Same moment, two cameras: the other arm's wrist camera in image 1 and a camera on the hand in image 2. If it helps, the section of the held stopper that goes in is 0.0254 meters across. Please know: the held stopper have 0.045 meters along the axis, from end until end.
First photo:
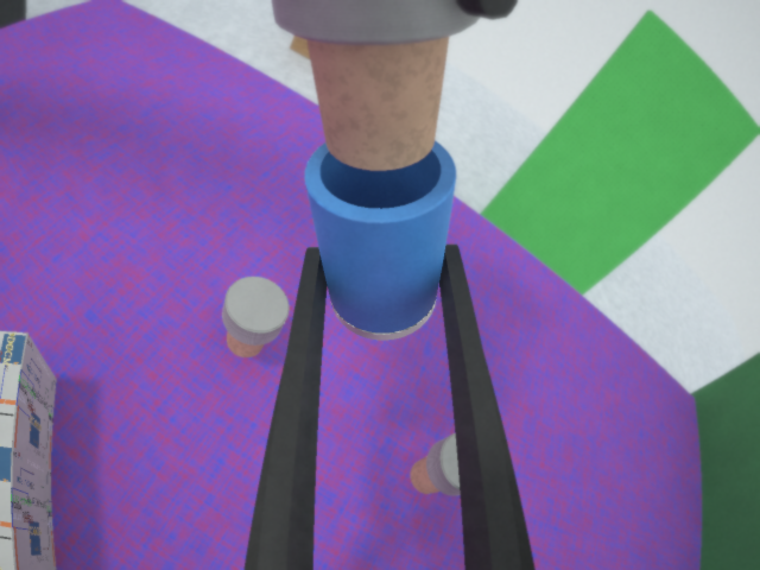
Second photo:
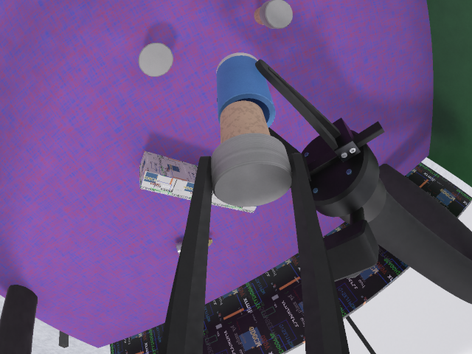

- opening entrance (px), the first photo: [380, 166]
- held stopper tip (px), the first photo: [380, 135]
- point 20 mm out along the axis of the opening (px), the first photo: [378, 84]
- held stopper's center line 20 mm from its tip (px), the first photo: [378, 52]
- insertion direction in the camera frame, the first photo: [0.02, 0.56, 0.83]
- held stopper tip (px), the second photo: [241, 117]
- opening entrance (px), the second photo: [247, 116]
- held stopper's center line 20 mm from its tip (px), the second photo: [246, 144]
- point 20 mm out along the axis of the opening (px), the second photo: [251, 141]
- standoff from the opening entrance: 4.8 mm
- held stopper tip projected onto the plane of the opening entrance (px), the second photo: [241, 112]
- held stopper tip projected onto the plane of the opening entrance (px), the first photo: [380, 152]

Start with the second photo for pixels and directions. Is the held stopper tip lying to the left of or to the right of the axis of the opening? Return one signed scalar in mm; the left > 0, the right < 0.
+2.9

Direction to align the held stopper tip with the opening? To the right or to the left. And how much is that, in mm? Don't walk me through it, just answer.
right, 2.9 mm

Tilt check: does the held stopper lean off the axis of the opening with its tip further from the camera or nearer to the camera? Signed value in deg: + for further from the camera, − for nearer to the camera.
-1.2

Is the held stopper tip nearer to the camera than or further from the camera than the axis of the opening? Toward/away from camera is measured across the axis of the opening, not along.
nearer

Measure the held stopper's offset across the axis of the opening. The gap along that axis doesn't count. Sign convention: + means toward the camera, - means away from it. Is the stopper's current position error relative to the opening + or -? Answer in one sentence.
The error is +.

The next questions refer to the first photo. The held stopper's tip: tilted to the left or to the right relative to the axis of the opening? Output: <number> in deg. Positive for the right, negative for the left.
-0.1

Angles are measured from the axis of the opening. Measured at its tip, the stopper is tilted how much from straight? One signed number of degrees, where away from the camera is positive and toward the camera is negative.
+1.6°
